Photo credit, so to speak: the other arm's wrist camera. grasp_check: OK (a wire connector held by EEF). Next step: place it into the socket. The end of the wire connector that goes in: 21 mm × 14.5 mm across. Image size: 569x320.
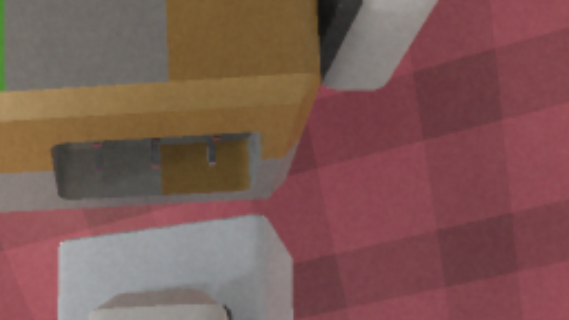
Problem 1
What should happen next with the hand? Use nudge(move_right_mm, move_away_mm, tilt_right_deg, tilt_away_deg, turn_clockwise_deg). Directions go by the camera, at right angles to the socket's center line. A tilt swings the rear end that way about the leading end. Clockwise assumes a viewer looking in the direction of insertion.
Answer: nudge(-1.8, -0.1, 2, 0, 19)
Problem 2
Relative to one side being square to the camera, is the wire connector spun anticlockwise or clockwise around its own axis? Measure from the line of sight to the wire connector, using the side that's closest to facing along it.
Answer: anticlockwise
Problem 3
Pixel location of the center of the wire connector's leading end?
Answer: (177,250)
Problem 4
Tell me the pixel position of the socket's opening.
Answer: (156,168)
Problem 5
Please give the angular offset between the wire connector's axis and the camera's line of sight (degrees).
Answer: 71
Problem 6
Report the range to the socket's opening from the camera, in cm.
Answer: 11.3 cm
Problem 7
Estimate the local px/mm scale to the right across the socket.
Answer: 9.7
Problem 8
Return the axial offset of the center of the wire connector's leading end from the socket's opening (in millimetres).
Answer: 8.9
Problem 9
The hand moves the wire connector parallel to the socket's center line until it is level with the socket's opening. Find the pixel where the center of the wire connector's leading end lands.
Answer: (174,167)
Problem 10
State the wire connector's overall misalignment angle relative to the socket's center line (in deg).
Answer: 2
